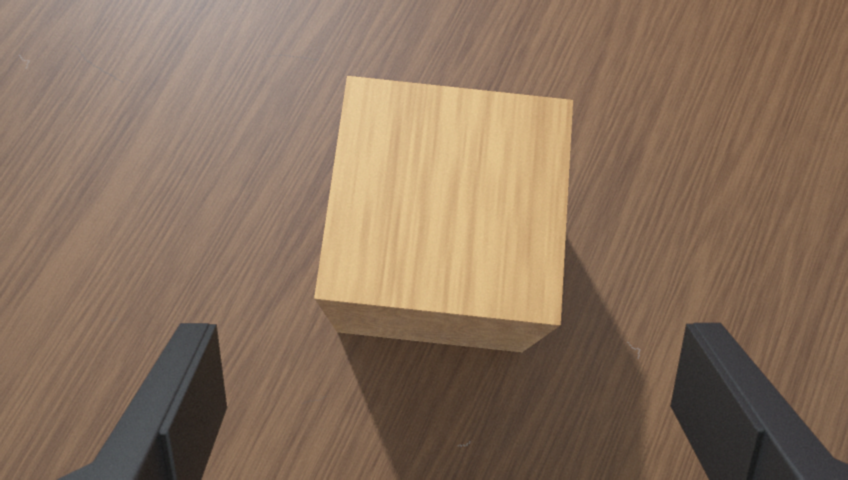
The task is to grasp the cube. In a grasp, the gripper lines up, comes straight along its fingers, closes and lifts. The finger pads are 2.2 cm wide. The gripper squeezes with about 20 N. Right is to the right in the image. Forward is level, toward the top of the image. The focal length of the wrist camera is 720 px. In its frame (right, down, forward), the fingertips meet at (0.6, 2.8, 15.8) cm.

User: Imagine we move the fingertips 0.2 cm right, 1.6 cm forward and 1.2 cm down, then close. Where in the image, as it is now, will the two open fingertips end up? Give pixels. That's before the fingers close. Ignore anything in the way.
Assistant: (246, 303) and (659, 302)

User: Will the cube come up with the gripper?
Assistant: No.
